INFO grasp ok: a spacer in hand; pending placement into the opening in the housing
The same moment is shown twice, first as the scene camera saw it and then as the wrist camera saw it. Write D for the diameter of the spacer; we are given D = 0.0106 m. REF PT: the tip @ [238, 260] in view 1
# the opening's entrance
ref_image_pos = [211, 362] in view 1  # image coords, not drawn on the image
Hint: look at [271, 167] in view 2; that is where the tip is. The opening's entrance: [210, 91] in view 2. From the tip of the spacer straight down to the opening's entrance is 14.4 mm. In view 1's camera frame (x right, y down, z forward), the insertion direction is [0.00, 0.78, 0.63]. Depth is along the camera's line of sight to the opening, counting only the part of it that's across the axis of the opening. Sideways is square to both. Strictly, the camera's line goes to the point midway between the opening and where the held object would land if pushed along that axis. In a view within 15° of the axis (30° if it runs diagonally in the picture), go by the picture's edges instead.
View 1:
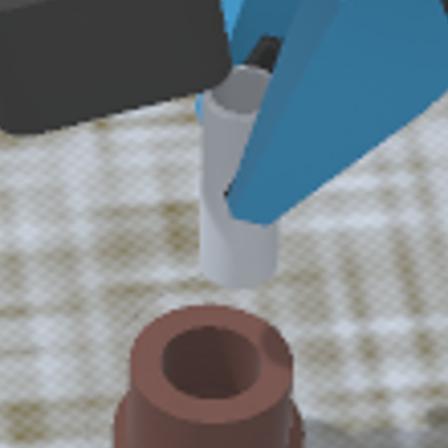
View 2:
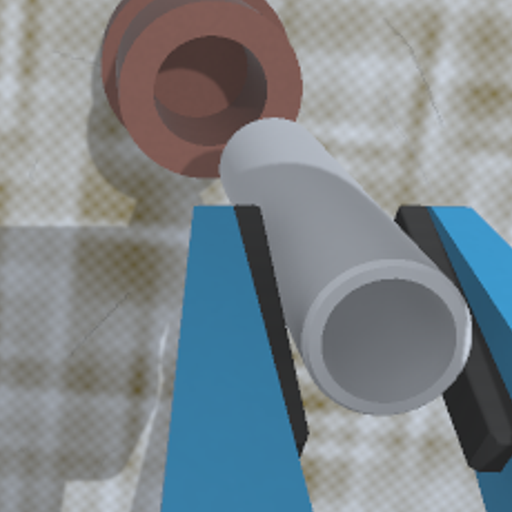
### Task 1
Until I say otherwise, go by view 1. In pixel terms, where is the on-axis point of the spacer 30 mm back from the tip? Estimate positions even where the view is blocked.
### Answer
[243, 94]
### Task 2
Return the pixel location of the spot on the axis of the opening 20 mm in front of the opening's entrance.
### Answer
[215, 256]
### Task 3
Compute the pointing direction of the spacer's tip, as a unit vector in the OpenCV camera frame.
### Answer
[0.01, 0.78, 0.63]
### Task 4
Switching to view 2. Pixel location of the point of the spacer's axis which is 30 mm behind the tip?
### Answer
[386, 337]
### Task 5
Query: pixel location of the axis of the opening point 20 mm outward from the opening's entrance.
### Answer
[242, 146]
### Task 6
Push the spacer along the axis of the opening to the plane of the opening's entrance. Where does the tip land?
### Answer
[244, 125]
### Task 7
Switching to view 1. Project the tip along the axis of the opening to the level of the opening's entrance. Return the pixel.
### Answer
[234, 336]
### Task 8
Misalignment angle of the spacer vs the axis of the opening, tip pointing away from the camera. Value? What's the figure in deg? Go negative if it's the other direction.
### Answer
0
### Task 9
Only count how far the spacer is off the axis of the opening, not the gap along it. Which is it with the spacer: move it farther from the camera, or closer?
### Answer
Move it closer to the camera, 5.1 mm.
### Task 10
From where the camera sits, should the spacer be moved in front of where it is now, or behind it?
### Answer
in front
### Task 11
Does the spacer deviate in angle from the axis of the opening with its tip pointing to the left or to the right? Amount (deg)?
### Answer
Right, 1°
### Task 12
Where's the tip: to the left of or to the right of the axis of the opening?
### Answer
Right
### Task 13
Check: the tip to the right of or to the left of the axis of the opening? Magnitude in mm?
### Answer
Right, 3.0 mm
